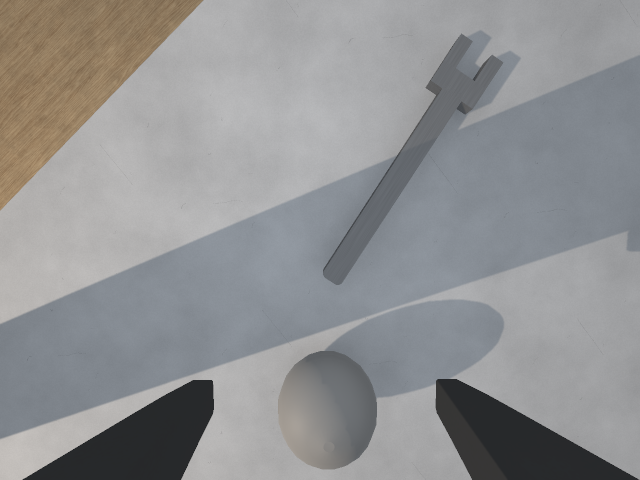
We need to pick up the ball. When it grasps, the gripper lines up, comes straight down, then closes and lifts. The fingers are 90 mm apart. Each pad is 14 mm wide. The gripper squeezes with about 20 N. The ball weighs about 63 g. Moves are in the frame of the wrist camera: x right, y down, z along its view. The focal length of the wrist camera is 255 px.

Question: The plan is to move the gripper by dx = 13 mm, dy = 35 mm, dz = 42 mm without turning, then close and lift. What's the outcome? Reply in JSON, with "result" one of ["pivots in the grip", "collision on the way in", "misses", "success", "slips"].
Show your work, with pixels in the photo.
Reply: Open fingertips: (267, 412) and (425, 411)
Their height above the table: 37 mm
Way in: clear.
The fingers overlap it by 22 mm from their tips.
Width at the pads: 55 mm
Once gripped, the pads press on it about 10° from head-on.
Weight: about 63 g
Center of mass: (327, 404), 1 mm horizontally from the middle of where it's gripped
The pads can hold that.
Answer: {"result": "success"}

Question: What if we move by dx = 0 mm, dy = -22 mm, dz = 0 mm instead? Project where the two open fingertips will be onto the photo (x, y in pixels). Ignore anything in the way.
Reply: (213, 341) and (435, 340)

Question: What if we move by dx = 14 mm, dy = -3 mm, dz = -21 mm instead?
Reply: (230, 424) and (509, 423)
